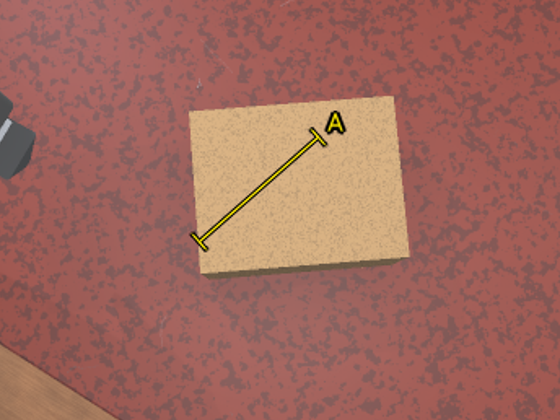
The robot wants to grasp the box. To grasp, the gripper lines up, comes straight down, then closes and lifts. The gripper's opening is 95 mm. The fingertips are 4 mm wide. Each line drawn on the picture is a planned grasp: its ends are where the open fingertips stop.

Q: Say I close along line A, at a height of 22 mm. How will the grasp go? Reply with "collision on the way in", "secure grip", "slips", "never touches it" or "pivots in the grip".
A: collision on the way in
